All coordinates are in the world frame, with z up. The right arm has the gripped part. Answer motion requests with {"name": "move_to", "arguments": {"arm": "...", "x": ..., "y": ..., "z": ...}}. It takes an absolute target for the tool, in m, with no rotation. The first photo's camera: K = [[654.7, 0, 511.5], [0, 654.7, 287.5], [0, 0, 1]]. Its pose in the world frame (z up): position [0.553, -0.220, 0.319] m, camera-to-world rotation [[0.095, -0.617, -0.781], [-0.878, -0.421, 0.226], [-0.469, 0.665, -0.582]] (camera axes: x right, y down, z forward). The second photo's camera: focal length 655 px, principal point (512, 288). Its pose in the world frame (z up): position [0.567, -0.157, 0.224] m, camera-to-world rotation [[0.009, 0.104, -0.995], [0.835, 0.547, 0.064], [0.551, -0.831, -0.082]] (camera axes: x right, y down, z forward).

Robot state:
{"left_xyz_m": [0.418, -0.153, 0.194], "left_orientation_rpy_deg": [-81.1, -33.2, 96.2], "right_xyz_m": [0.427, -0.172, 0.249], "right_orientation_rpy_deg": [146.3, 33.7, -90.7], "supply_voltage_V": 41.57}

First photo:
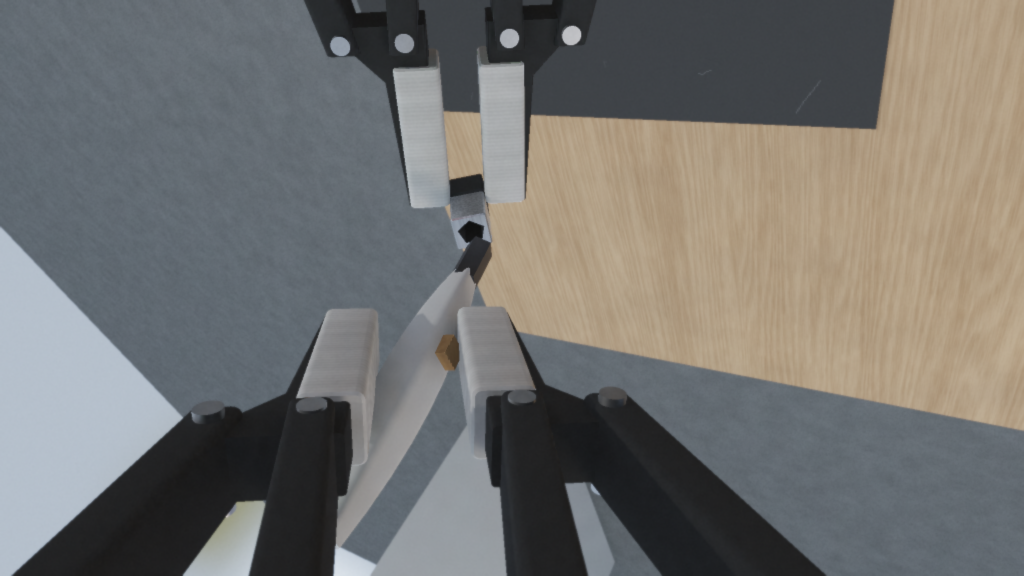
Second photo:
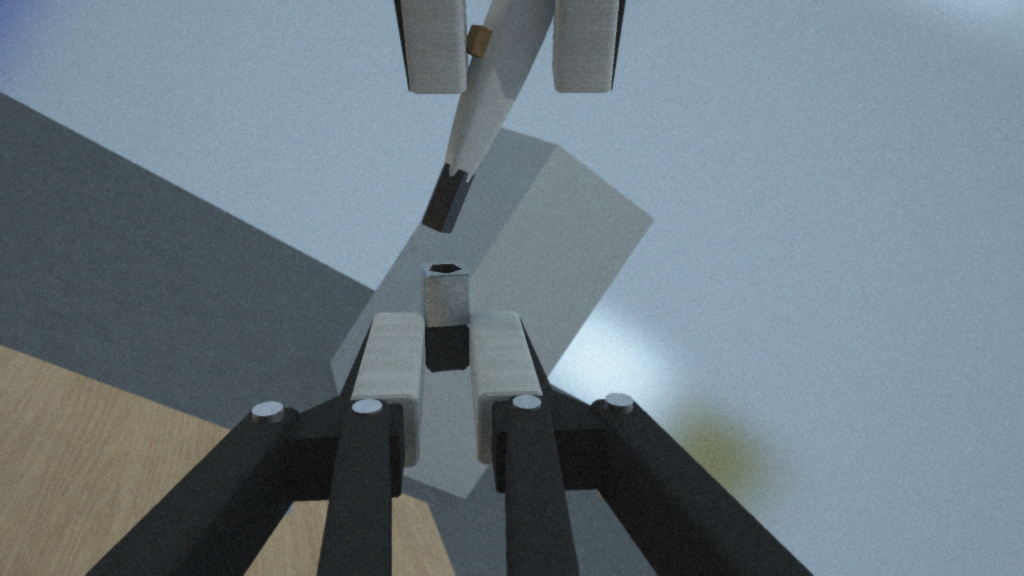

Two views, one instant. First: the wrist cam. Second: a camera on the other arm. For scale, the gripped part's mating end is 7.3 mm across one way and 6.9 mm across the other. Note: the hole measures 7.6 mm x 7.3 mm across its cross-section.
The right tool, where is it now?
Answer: [0.427, -0.172, 0.249]
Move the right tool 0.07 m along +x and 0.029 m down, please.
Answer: {"name": "move_to", "arguments": {"arm": "right", "x": 0.497, "y": -0.172, "z": 0.220}}
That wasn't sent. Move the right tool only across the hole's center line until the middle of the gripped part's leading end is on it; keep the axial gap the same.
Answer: {"name": "move_to", "arguments": {"arm": "right", "x": 0.425, "y": -0.171, "z": 0.250}}
